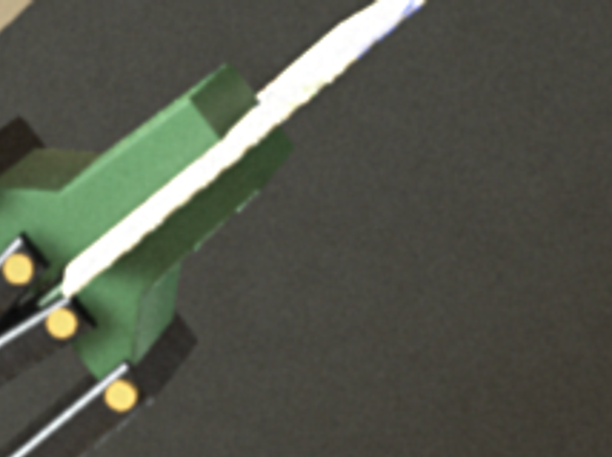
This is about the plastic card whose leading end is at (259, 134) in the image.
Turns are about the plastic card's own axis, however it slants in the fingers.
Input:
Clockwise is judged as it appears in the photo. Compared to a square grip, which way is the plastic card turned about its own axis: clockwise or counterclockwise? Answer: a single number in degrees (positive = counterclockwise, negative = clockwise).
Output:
0
